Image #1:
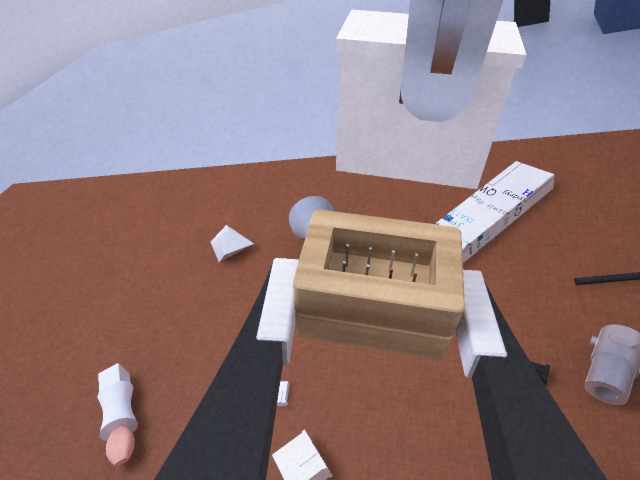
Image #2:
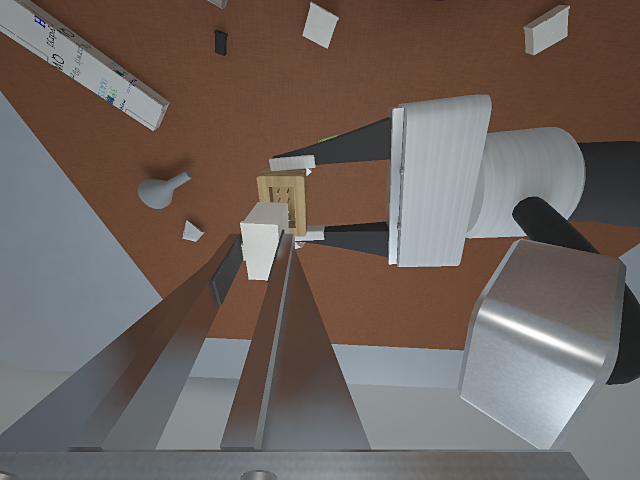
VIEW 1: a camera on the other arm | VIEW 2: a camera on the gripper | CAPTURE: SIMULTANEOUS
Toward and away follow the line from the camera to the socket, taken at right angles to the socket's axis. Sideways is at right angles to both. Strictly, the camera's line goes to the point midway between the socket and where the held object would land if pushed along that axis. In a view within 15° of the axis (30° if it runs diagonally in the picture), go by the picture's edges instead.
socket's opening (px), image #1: (381, 254)
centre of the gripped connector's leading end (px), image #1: (407, 160)
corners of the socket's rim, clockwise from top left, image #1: (333, 227), (436, 240), (435, 285), (323, 269)
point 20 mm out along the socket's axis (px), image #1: (390, 194)
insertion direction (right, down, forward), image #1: [0.00, 0.69, 0.73]
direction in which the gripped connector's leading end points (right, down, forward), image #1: [-0.01, 0.72, 0.69]
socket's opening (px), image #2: (282, 208)
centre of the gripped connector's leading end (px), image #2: (274, 226)
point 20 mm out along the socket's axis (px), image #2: (278, 222)
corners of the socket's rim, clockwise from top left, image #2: (268, 187), (293, 187), (295, 227), (273, 227)
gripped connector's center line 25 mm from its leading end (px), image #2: (262, 253)
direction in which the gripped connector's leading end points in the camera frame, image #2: [0.05, -0.50, 0.86]
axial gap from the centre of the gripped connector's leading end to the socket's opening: 30 mm
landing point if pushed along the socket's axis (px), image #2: (282, 205)
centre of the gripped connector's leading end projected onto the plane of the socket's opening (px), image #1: (390, 255)

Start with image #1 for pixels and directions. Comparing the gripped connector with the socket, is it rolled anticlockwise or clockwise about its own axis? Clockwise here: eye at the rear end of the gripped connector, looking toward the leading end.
clockwise

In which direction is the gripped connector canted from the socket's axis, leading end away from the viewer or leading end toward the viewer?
toward

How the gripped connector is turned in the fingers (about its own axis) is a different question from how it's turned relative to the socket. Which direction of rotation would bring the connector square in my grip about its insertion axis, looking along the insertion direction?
Counterclockwise

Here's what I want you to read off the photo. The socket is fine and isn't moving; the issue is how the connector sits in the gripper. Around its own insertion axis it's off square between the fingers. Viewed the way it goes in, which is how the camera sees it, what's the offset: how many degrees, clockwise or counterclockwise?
2 degrees clockwise
